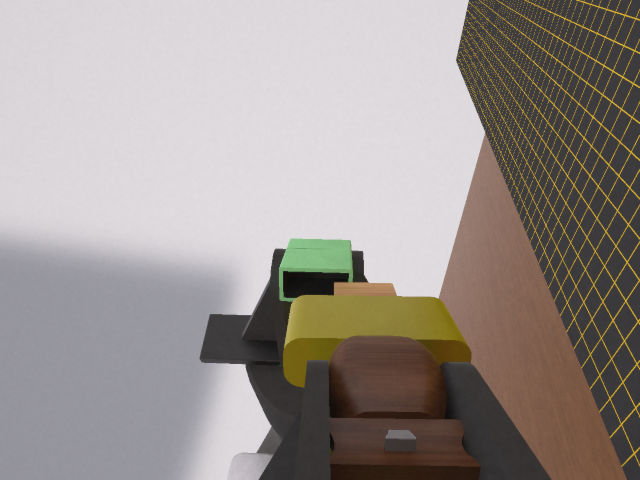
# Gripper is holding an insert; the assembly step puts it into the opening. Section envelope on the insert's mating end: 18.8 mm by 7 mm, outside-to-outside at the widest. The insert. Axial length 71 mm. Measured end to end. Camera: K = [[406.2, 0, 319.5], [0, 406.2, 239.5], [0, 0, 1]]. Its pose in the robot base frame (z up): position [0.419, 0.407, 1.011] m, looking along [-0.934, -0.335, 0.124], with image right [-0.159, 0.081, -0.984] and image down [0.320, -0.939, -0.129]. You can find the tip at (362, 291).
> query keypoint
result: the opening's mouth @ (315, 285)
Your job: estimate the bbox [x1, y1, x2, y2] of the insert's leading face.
[335, 282, 390, 301]
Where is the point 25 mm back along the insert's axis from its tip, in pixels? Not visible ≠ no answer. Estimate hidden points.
(370, 334)
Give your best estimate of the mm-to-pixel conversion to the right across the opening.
3.1
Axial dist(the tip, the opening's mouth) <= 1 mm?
yes
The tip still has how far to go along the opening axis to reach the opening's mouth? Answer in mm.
1 mm
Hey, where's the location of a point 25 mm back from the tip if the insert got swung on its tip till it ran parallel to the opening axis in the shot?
(367, 334)
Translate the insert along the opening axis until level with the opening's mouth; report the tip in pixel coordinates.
(362, 291)
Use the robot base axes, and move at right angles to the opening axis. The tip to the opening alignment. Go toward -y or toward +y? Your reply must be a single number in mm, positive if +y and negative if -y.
0
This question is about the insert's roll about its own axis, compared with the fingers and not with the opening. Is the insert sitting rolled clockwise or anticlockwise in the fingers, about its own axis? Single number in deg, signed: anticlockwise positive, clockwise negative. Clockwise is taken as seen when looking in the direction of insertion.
0
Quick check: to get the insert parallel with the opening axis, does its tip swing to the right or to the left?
right
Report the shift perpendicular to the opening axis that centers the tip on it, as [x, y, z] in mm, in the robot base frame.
[1.7, 0.4, 15.4]
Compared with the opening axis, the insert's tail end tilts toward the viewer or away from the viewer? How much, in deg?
0°
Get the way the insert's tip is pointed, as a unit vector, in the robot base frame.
[-0.99, 0.00, 0.15]
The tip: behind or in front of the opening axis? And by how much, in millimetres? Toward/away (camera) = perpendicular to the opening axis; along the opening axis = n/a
2 mm behind
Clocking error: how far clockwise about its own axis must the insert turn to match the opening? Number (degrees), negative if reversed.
0
